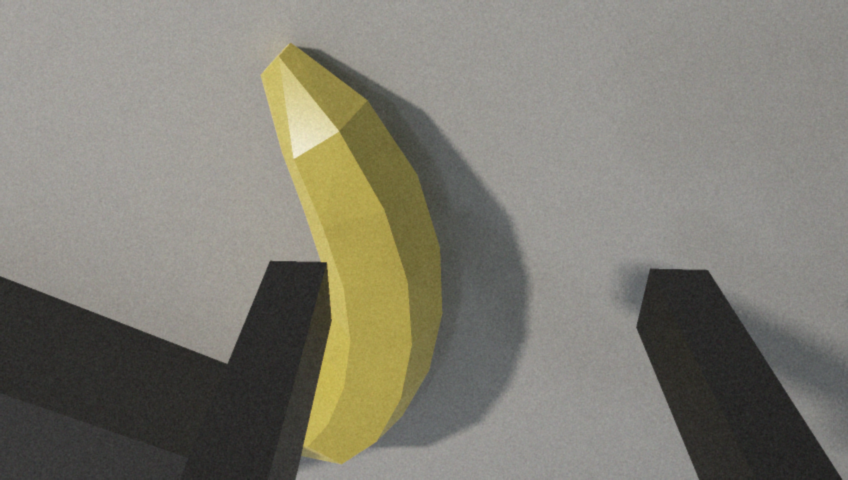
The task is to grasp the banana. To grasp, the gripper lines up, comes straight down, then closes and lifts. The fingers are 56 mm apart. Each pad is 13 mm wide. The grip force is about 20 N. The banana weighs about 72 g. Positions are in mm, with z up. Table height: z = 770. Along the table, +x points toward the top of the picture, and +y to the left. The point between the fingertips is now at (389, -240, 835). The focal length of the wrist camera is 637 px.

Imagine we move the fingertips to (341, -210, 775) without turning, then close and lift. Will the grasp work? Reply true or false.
true

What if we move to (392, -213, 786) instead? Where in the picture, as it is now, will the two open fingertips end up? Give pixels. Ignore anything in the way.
(246, 157) and (475, 161)

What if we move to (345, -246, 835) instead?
(370, 456) and (629, 462)

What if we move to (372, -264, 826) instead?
(457, 332) and (731, 338)
